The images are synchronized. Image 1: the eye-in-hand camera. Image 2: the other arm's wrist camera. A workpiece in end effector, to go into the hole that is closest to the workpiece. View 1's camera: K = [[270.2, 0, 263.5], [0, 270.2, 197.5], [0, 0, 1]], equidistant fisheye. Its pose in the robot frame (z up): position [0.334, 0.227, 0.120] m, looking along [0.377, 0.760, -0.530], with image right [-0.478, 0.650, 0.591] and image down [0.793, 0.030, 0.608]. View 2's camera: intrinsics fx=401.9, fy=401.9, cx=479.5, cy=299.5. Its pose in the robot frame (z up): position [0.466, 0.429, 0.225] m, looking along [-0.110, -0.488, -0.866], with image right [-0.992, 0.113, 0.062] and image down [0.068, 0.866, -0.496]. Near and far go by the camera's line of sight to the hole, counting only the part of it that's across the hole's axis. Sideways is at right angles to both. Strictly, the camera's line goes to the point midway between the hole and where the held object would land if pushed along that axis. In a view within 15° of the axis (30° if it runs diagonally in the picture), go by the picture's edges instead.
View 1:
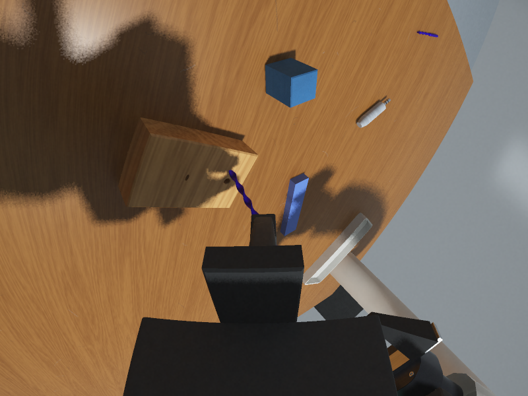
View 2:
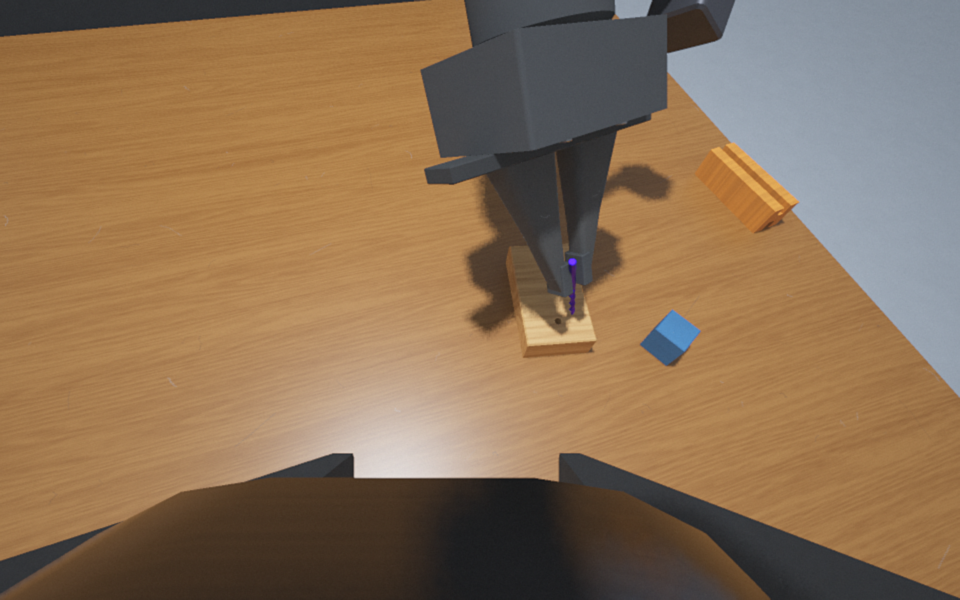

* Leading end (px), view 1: (230, 171)
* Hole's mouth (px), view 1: (227, 181)
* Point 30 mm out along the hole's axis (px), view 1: (256, 214)
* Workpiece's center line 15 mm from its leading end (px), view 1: (242, 192)
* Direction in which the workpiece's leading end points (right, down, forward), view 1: [-0.48, -0.80, 0.37]
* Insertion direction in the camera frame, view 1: [-0.59, -0.61, 0.53]
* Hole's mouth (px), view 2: (558, 320)
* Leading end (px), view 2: (571, 312)
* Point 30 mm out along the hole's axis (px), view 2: (571, 294)
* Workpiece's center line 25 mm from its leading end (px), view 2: (572, 293)
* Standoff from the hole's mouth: 2 mm
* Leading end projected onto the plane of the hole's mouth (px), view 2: (570, 314)
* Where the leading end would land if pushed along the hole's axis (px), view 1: (228, 168)

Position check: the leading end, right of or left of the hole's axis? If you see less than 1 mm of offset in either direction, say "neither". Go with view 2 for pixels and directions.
Right

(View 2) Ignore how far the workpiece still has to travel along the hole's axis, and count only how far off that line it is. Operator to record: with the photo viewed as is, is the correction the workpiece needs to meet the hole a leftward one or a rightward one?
Leftward

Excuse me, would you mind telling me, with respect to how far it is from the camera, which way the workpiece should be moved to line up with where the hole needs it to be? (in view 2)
Nearer the camera

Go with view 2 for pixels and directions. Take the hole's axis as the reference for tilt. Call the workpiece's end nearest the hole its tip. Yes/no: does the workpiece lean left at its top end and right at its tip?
yes

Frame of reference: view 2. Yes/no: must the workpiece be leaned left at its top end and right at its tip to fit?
no

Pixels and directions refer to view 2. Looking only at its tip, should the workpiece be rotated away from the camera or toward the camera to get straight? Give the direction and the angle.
Toward the camera, 12°

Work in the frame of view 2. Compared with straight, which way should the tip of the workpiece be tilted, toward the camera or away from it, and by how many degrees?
Toward the camera, 12°

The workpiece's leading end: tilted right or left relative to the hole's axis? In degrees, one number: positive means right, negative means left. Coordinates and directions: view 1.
12

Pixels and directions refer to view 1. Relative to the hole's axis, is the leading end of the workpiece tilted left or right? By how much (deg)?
Right, 12°
